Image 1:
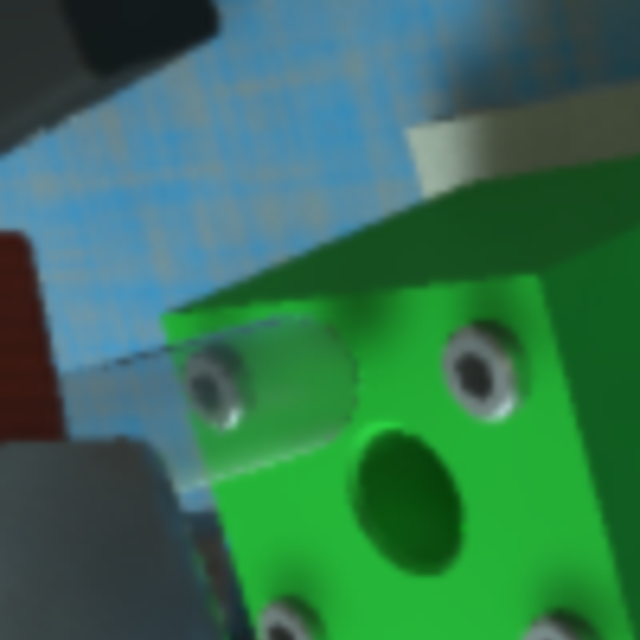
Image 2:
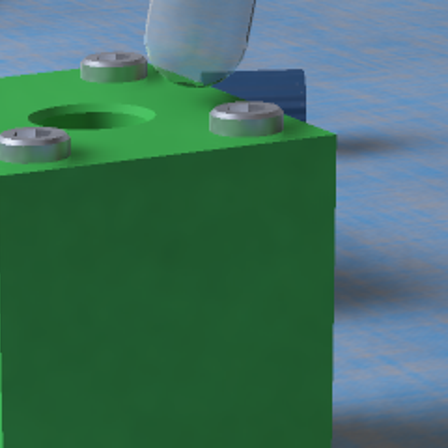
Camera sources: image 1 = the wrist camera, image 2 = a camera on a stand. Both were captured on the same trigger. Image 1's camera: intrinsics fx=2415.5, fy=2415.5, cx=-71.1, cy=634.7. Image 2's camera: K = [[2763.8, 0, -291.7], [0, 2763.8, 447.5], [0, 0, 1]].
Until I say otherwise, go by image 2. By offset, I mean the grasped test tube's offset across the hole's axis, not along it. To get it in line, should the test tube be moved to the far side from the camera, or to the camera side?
To the camera side, 5.2 mm.

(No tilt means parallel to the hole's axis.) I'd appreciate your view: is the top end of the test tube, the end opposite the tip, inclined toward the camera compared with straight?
Yes

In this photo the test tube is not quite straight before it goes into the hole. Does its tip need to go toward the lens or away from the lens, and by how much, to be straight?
Toward the lens, 3°

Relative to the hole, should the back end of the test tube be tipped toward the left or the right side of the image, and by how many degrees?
Toward the left side, 11 degrees

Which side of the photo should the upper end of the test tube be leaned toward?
The left.

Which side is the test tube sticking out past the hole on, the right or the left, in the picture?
right
